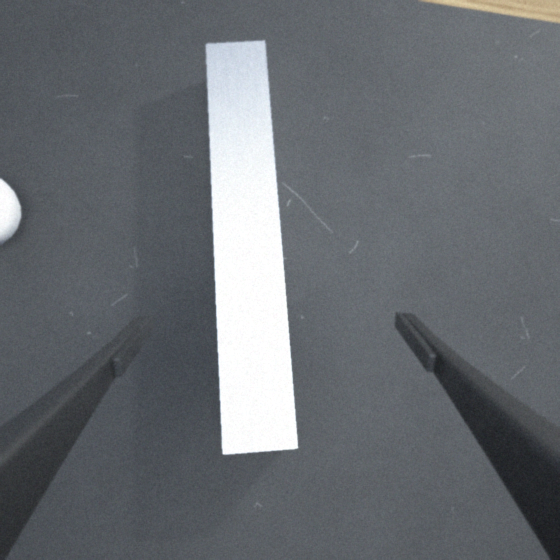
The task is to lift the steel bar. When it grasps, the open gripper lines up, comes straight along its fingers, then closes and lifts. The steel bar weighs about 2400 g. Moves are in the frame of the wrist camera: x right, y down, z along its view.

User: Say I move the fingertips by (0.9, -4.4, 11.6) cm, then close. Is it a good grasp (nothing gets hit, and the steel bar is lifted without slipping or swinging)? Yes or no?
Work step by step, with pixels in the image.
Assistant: Open fingertips: (230, 230) and (352, 229)
Their height above the table: 1.9 cm
Way in: a finger hits the steel bar at (227, 239).
Answer: No

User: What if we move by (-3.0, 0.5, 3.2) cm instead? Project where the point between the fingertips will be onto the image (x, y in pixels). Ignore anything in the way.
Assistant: (201, 323)

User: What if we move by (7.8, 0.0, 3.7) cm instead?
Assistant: (462, 310)

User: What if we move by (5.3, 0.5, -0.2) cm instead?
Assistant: (445, 335)

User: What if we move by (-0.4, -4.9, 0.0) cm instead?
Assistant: (262, 166)
